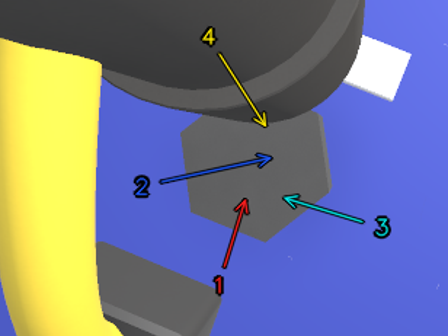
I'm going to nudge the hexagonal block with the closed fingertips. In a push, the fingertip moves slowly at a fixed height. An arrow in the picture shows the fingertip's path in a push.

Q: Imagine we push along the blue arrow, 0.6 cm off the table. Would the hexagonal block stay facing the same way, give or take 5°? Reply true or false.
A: true
